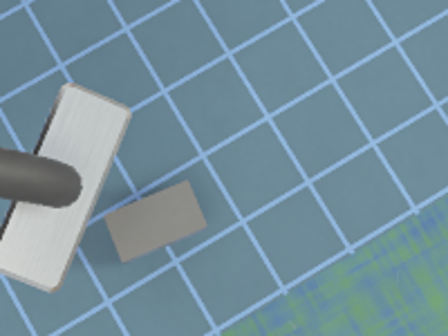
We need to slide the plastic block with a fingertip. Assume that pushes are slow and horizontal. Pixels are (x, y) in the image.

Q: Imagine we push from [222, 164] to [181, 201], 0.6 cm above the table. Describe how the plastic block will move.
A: It slides along with almost no turn.
